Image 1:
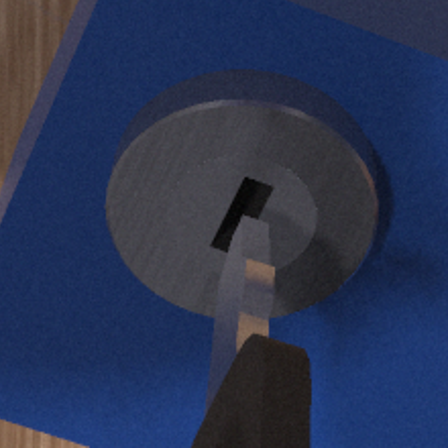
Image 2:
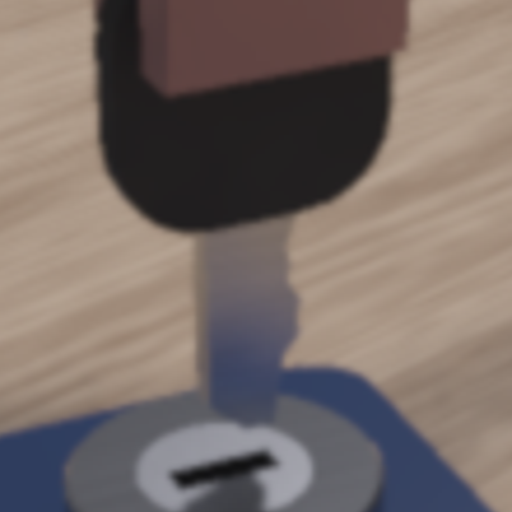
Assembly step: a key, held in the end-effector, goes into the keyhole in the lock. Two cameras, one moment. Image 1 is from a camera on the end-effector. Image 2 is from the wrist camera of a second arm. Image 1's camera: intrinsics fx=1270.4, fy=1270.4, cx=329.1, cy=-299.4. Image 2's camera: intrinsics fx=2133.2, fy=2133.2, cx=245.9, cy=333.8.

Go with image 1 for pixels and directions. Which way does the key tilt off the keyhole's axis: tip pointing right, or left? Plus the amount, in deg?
0 deg
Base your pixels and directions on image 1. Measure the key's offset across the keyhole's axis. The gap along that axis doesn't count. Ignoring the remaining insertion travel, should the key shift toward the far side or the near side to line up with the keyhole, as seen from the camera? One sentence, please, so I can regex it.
It should shift toward the far side.
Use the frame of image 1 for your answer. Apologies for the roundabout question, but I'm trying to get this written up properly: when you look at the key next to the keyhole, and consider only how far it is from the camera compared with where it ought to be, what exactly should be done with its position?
Move it farther from the camera
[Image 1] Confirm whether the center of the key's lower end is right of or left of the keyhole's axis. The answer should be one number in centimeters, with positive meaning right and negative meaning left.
0.10
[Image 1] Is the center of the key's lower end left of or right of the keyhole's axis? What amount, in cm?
0.10 cm right
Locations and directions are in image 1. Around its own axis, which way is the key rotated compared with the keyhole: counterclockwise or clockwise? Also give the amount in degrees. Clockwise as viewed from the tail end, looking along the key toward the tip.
1 deg counterclockwise
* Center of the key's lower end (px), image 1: [250, 229]
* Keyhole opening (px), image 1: [241, 216]
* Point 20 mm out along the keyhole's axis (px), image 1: [226, 386]
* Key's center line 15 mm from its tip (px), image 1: [240, 359]
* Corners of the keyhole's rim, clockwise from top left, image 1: [245, 176], [274, 186], [238, 256], [209, 246]
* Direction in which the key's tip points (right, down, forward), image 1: [0.00, -0.33, 0.94]
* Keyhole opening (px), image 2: [224, 469]
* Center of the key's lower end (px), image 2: [253, 419]
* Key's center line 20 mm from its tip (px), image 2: [249, 204]
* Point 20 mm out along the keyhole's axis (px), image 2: [218, 259]
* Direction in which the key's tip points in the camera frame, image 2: [0.02, 0.87, 0.49]
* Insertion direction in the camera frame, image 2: [0.02, 0.87, 0.49]
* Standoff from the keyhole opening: 0.44 cm
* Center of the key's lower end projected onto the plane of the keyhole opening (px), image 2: [253, 463]
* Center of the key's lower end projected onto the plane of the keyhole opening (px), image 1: [253, 197]
